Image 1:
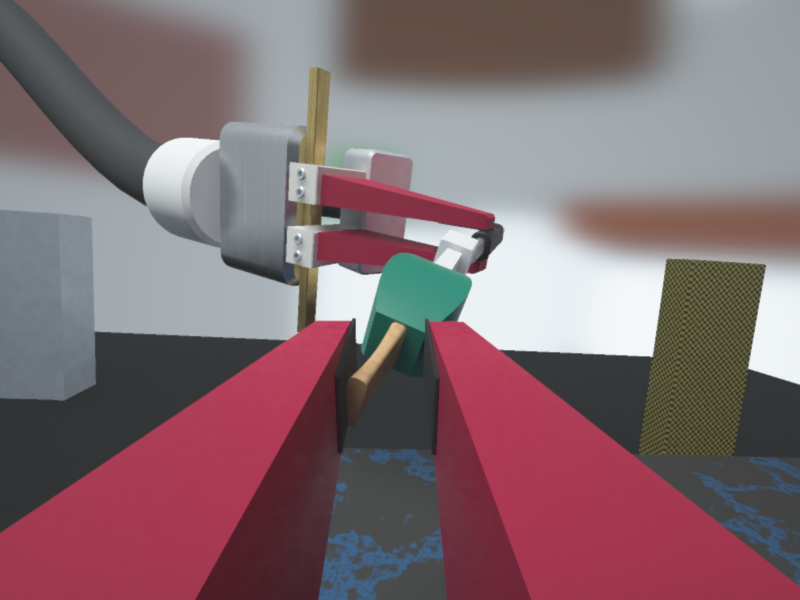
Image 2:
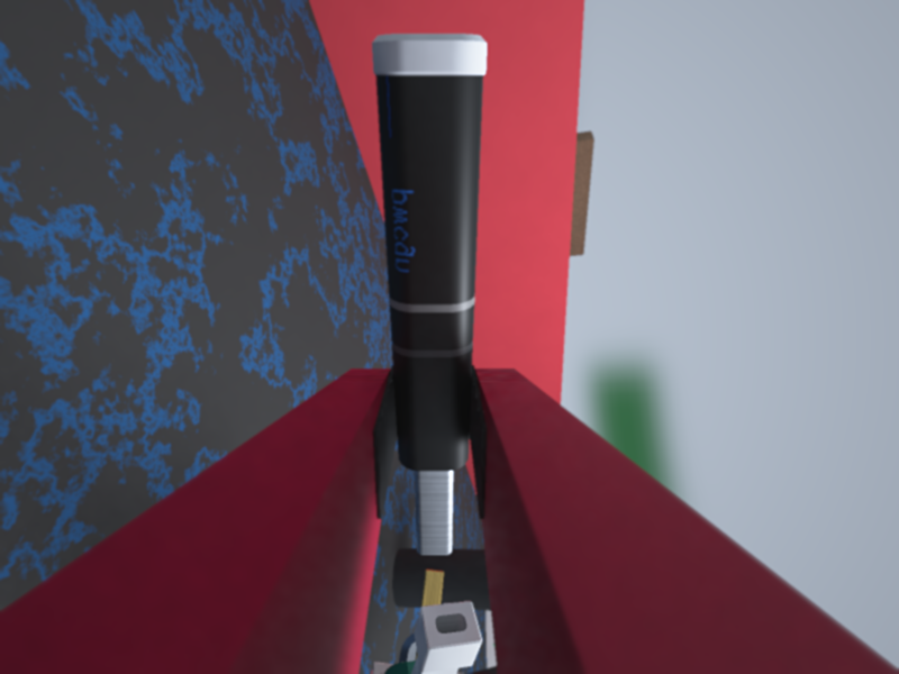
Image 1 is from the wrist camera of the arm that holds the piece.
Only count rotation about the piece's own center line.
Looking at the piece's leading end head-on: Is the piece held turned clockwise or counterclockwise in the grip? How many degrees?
counterclockwise, 15°
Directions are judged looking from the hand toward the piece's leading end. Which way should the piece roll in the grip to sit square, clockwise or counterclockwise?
counterclockwise
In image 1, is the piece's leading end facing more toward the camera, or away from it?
away
